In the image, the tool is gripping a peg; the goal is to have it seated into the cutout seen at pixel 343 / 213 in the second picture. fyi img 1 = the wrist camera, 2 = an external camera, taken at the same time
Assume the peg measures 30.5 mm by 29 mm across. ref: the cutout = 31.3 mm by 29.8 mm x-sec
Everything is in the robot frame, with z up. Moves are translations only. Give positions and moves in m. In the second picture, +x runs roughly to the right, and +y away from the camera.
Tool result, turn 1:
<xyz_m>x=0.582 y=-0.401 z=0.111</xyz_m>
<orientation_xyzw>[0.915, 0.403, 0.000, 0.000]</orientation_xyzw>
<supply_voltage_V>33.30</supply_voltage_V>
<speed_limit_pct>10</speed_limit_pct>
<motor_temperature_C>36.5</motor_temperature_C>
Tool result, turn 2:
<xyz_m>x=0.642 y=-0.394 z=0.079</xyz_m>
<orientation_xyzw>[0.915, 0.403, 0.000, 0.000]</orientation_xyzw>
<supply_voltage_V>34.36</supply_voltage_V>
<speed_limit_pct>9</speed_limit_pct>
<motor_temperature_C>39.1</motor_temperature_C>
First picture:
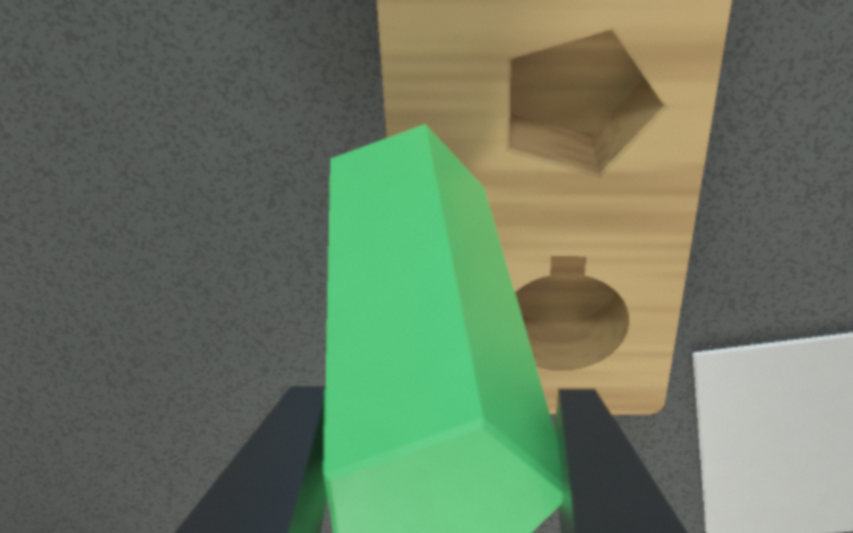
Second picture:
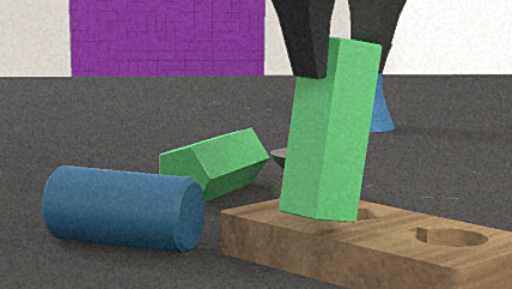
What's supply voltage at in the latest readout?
34.36 V
